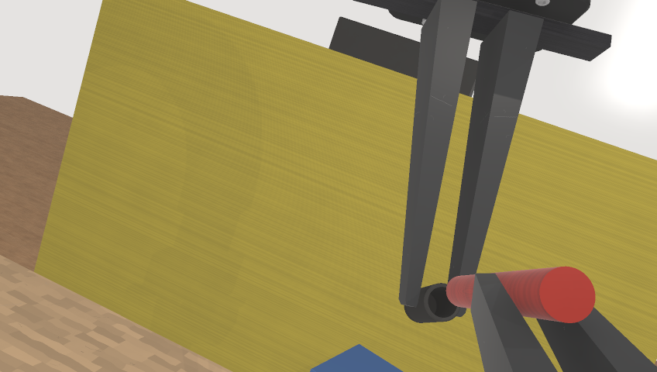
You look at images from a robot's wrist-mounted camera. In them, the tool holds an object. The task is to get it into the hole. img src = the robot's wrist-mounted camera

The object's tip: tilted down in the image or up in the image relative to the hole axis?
up

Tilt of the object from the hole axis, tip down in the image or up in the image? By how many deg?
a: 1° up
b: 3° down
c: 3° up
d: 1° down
c

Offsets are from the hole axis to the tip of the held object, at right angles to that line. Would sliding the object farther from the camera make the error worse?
Yes

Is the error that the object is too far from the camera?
Yes

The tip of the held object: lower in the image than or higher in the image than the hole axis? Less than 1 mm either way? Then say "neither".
higher

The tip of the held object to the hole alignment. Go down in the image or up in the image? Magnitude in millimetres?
2.2 mm down

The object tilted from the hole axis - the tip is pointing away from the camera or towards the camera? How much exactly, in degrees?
8° away

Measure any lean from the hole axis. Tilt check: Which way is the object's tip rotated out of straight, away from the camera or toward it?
The tip is rotated 8° away from the camera.
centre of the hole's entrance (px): x=442, y=302
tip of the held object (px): x=461, y=291
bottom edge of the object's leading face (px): x=464, y=306
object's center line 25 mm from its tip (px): x=484, y=292
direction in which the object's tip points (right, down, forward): [0.00, 0.19, 0.98]
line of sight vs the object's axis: 14°
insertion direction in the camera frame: [-0.12, 0.26, 0.96]
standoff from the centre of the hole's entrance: 8.8 mm
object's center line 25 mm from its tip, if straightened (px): x=494, y=284
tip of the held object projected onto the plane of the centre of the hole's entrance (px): x=451, y=293
